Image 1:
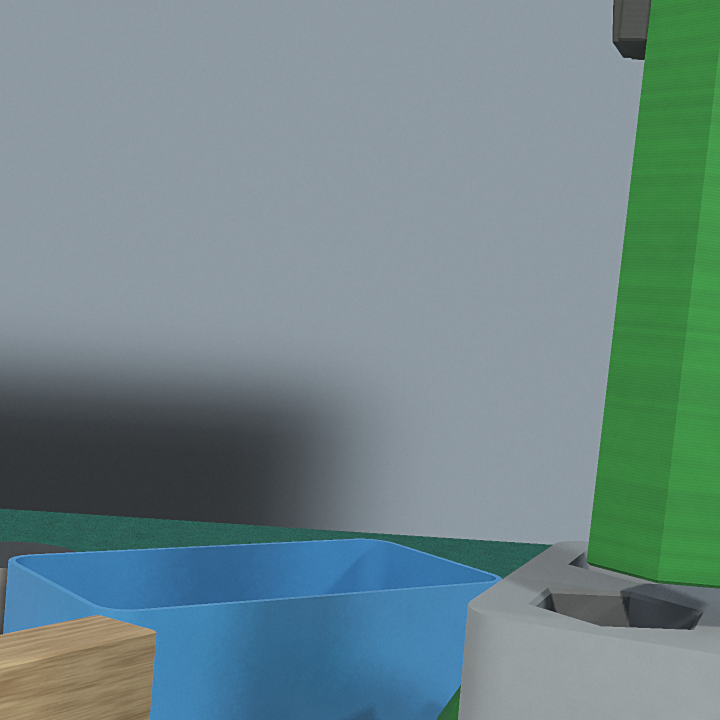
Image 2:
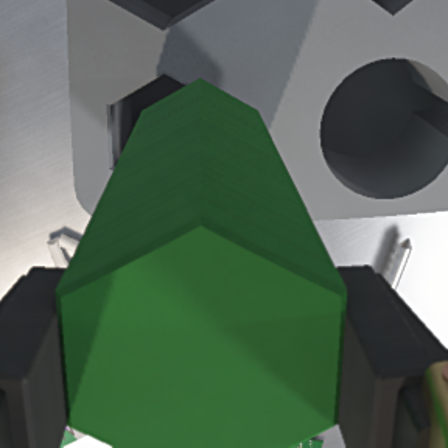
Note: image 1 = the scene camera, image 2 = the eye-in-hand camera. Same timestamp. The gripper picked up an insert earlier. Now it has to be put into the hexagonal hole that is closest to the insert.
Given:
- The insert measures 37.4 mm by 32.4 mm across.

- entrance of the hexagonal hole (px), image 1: (616, 607)
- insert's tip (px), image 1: (669, 572)
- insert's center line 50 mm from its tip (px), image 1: (696, 338)
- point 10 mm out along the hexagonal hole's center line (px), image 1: (621, 561)
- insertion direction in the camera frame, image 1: [-0.08, 1.00, 0.03]
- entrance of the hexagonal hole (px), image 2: (165, 136)
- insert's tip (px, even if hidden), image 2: (200, 142)
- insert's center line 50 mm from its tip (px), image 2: (200, 191)
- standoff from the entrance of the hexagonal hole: 9 mm
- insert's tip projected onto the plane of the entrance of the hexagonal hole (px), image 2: (200, 135)
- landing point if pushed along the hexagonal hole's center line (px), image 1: (665, 614)
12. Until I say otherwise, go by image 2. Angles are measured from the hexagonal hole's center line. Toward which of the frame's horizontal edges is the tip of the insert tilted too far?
Toward the bottom edge
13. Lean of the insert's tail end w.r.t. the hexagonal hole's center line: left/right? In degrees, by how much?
right, 1°
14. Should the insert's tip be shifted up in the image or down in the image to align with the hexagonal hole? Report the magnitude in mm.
down, 1 mm
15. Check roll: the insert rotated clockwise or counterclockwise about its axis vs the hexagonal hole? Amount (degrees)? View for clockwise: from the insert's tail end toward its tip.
clockwise, 1°
